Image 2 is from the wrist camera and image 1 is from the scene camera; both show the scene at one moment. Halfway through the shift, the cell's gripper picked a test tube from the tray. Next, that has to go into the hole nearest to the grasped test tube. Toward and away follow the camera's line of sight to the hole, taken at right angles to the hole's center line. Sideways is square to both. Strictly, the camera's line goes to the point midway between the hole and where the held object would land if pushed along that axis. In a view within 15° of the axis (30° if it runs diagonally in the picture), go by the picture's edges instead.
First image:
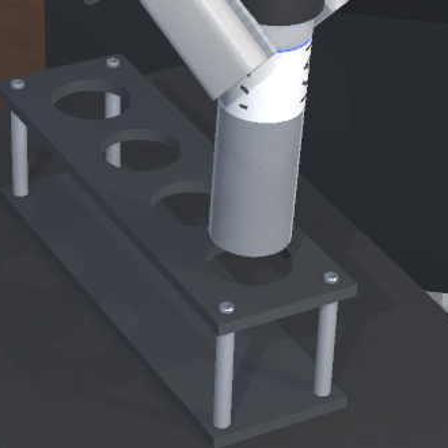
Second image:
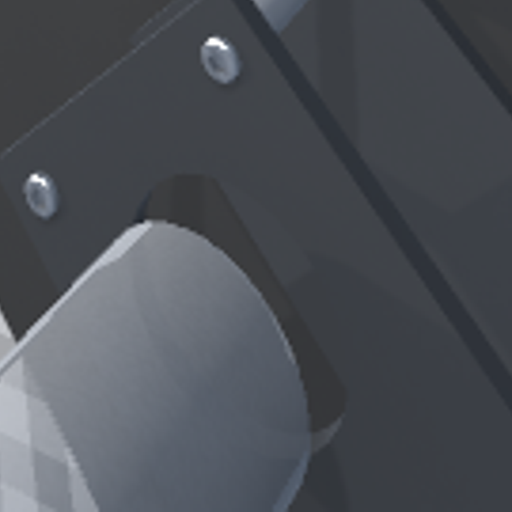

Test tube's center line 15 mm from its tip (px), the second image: [135, 445]
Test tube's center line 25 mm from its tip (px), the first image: [256, 160]
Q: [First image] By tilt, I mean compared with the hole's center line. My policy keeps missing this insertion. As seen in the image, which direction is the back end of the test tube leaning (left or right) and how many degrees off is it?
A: Right, 2 degrees
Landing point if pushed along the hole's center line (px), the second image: [234, 307]
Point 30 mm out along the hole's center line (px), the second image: [108, 498]
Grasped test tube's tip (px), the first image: [249, 235]
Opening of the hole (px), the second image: [232, 310]
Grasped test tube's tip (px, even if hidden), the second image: [202, 355]
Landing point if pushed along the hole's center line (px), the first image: [248, 261]
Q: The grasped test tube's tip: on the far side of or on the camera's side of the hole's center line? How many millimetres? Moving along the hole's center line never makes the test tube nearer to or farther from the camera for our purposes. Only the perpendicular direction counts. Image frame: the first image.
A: 0 mm
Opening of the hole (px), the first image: [249, 260]
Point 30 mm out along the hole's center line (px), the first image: [254, 170]
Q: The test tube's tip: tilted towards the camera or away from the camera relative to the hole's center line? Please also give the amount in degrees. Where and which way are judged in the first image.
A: 1 degree away
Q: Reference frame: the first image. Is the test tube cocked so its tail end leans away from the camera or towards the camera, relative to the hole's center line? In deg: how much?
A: 1 degree towards
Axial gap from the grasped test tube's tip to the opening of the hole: 9 mm
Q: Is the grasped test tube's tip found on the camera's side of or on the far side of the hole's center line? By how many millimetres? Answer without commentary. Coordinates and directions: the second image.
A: 0 mm
